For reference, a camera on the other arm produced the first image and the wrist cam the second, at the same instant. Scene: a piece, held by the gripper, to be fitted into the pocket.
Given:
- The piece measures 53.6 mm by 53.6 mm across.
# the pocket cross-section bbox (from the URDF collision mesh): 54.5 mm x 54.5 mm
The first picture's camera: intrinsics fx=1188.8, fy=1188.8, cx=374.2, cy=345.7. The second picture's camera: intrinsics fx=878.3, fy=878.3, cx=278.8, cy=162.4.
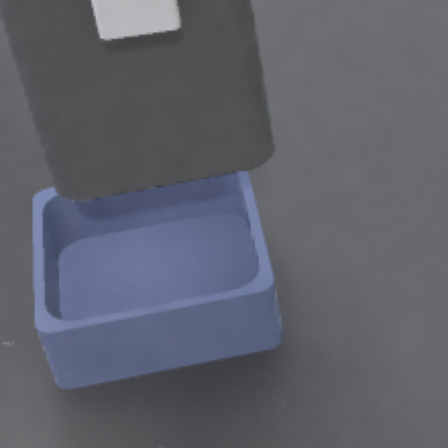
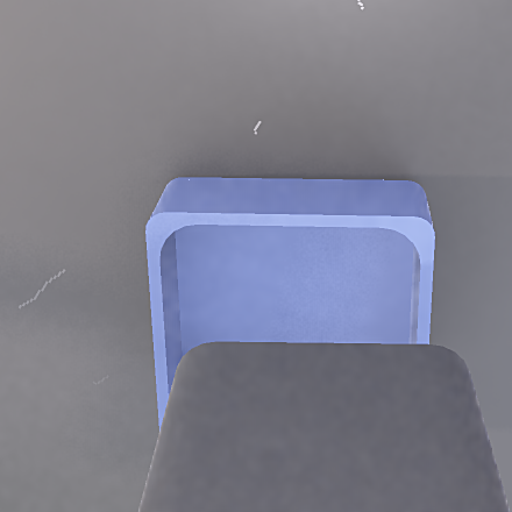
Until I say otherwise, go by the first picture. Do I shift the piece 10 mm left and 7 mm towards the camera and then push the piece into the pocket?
Yes. It's already straight, so go ahead.

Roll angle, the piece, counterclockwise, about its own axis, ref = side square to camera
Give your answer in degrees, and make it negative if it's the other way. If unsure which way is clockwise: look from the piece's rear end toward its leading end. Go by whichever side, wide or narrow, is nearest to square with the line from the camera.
-2
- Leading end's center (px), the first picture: [159, 127]
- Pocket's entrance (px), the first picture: [147, 237]
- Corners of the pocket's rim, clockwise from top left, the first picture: [41, 195], [235, 159], [264, 284], [45, 326]
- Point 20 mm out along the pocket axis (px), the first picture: [131, 176]
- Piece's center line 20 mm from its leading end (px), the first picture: [143, 57]
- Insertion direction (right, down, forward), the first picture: [0.06, 0.71, 0.71]
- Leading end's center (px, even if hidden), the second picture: [321, 462]
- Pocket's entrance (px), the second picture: [289, 341]
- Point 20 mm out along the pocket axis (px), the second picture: [283, 396]
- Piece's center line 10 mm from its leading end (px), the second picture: [321, 499]
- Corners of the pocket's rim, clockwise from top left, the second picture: [157, 223], [422, 228], [411, 449], [171, 441]
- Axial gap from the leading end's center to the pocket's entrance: 28 mm
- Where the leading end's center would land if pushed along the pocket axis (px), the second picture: [324, 379]
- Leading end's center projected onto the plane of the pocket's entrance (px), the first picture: [179, 213]
